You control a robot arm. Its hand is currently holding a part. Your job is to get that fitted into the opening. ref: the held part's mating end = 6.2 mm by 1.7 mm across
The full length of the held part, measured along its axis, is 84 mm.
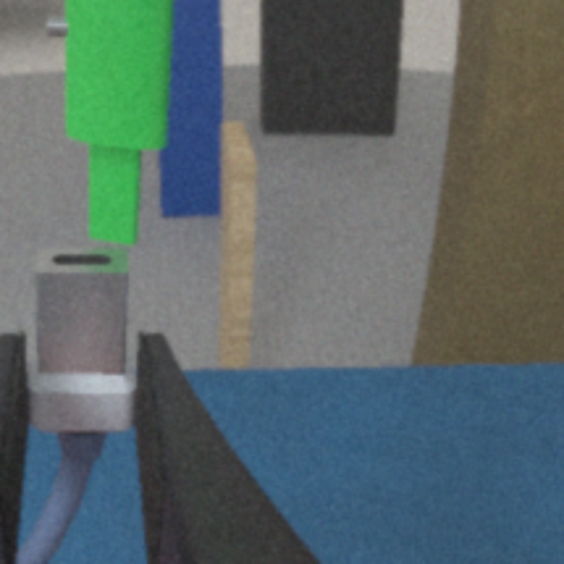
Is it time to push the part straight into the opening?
Not yet. Tilt the part's tail end 4° away from the viewer, pivoting on its tip. Twist it 17° anticlockwise, as seen from its tail end. Shift the part 3.8 mm to the left and 5.1 mm toward the viewer. Then slide it straight in.
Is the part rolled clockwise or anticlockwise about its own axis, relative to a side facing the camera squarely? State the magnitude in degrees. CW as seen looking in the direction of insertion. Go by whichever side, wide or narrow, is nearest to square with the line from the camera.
clockwise, 16°
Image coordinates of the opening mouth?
(81, 259)
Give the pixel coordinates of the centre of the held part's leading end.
(113, 238)
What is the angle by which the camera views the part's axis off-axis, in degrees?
60°
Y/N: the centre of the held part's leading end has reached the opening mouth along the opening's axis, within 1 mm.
yes
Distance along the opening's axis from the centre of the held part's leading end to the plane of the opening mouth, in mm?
0.3 mm
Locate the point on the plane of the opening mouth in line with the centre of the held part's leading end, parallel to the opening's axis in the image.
(113, 240)
